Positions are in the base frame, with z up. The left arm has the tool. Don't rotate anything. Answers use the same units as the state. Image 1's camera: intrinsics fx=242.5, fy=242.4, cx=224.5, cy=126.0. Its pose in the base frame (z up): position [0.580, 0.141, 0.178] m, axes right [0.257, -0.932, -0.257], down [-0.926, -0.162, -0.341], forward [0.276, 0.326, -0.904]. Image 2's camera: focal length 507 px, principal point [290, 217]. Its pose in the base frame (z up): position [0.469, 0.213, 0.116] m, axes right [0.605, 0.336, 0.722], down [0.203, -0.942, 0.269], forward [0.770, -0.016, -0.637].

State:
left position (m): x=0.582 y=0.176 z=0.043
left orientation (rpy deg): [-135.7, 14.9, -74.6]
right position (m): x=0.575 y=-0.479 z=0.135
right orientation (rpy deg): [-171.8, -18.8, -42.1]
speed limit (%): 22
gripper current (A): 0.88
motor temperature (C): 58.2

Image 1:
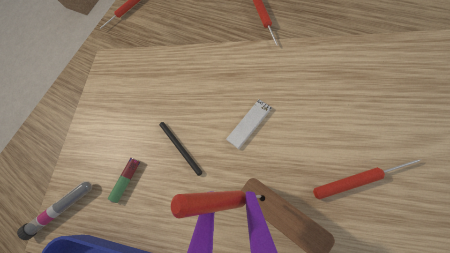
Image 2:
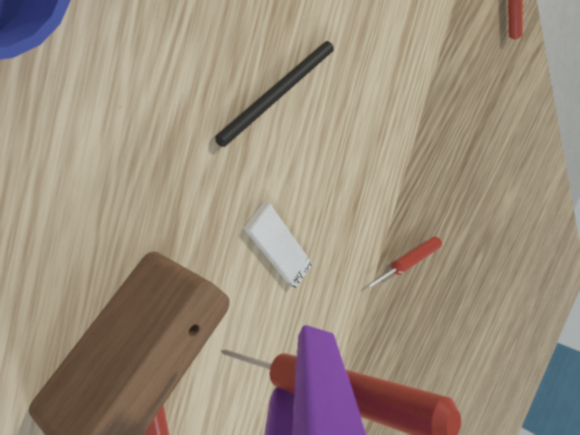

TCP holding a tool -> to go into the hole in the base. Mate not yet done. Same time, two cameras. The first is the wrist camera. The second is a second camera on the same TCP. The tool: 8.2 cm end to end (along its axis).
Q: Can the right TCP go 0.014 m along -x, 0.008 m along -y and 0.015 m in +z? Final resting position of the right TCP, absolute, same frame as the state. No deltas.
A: x=0.561 y=-0.487 z=0.150
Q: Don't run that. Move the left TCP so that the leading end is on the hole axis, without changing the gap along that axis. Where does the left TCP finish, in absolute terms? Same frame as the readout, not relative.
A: x=0.581 y=0.177 z=0.043
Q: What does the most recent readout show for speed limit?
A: 22%
